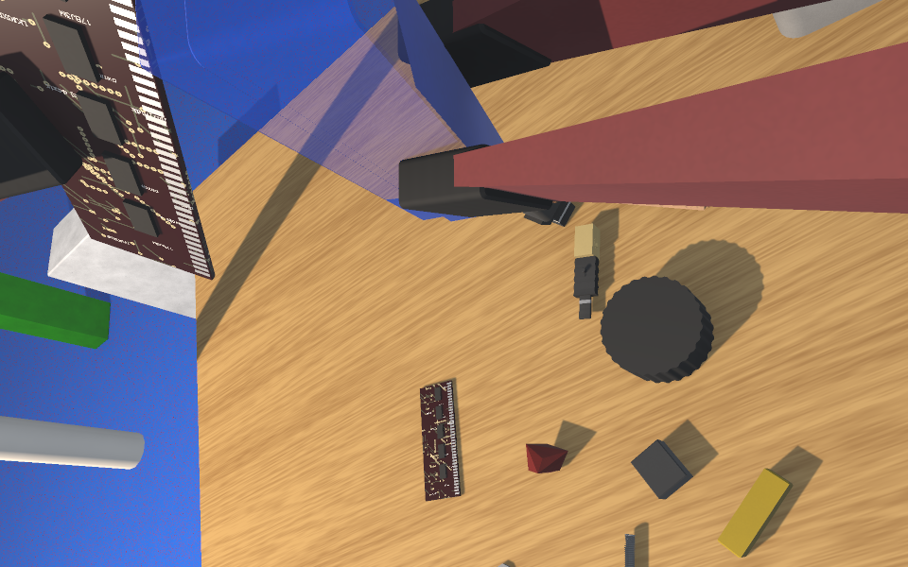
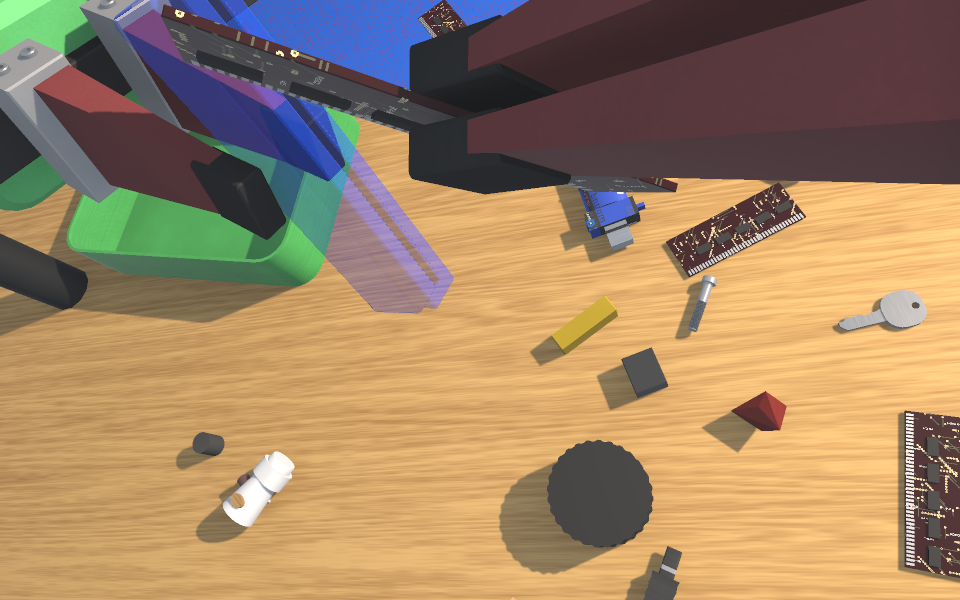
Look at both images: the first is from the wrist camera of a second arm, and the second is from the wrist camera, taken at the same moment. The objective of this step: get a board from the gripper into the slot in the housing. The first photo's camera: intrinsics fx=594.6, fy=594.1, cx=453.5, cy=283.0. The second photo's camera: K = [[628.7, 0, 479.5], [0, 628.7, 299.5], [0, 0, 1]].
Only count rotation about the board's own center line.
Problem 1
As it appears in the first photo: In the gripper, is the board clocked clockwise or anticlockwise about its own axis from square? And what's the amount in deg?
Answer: Anticlockwise, 12°
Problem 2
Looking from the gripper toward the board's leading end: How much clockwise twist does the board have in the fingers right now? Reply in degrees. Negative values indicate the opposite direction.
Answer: +12
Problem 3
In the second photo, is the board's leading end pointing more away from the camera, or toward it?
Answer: Away
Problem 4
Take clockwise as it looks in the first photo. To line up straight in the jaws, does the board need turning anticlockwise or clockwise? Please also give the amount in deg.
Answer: Clockwise, 12°
